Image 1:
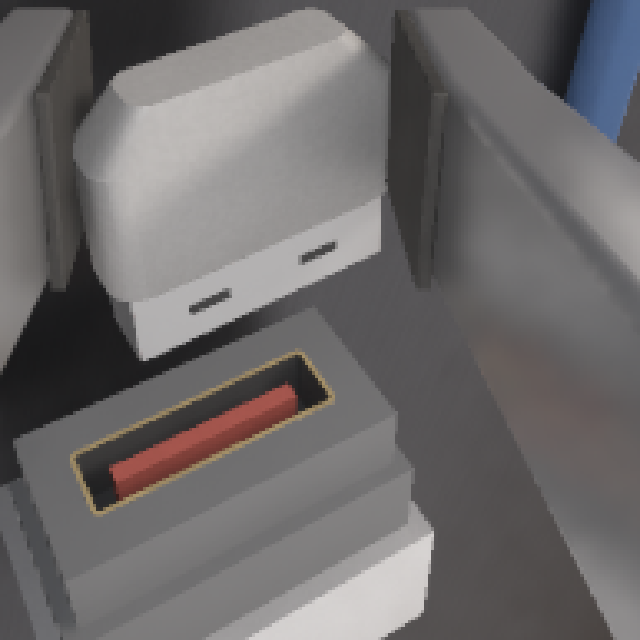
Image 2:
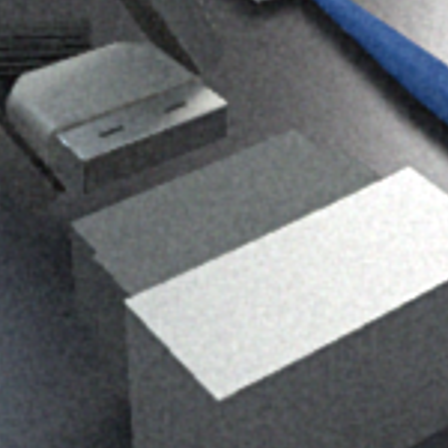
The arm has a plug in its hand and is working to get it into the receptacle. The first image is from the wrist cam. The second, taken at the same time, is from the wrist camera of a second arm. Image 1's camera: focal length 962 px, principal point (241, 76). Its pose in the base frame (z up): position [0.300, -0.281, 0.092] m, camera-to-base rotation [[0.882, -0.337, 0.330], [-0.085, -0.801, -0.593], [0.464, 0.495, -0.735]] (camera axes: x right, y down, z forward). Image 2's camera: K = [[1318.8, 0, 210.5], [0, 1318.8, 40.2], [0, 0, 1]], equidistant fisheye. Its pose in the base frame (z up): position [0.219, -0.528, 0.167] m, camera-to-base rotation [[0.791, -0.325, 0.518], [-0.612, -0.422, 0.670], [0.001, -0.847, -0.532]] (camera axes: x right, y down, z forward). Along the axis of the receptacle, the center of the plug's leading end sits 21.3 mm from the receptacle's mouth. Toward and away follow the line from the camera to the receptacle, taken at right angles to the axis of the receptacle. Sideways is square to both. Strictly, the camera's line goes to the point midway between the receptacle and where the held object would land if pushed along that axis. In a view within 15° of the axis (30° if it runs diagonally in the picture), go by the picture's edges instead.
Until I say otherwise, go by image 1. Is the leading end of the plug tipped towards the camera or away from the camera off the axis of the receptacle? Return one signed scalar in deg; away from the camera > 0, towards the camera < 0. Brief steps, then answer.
If it were straight, the plug would be seen about 43° from end-on
It's seen about 44° from end-on
Its tail end leans 44 - 43 = 1° away from the camera, so its leading end points towards the camera
Final answer: -1

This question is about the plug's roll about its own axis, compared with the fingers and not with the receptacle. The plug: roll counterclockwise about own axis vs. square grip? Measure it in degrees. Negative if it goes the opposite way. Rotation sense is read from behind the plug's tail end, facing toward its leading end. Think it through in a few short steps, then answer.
Across its leading end, its midline runs from (127, 340) to (363, 233)
Square in the fingers, that would run from (117, 291) to (386, 277)
So it's rolled about 29° counterclockwise
Final answer: 29

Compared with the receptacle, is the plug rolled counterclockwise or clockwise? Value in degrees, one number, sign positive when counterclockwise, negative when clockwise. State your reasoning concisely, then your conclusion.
Across its leading end, its midline runs from (127, 340) to (363, 233)
Matched to the receptacle, that would run from (126, 338) to (364, 235)
So it's rolled about 1° counterclockwise
Final answer: 1

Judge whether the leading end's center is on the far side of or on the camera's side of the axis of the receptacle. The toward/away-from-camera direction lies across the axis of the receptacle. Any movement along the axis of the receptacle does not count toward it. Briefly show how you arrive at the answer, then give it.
Image 1: leading end at (251, 284), receptacle at (205, 426)
Image 2: leading end at (158, 148), receptacle at (187, 221)
Let g be the gap along the axis, d the offset away from image 1's camera, and s the offset to the right in image 1
s ≈ 6.9 mm
In image 1 it looks 15.1 mm out along the axis: 0.57 g + 0.82 d - 0.04 s = 15.1
In image 2 it looks 13.2 mm out along the axis: 0.77 g - 0.63 d - 0.11 s = 13.2
Solving: g = 21.3 mm, d = 3.9 mm
Final answer: far side

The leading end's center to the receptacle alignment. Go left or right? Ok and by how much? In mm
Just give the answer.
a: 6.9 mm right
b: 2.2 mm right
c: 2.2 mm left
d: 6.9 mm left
d

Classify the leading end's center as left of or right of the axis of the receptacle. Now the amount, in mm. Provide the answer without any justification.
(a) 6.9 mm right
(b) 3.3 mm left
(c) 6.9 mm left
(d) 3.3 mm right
a
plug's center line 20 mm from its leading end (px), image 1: (239, 151)
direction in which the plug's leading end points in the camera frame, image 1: [0.07, 0.83, 0.55]
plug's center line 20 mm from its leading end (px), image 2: (101, 101)
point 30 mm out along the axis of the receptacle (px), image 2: (97, 136)
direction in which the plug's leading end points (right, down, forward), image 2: [0.58, 0.40, -0.71]
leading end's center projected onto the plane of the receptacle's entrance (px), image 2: (224, 208)
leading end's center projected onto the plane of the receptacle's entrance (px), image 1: (256, 396)

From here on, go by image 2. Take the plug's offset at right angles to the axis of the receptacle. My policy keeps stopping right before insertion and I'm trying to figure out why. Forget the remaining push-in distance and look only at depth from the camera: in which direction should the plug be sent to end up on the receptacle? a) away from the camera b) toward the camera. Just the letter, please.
b

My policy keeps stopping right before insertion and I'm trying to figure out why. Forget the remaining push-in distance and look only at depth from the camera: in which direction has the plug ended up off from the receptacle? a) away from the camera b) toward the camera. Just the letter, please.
a
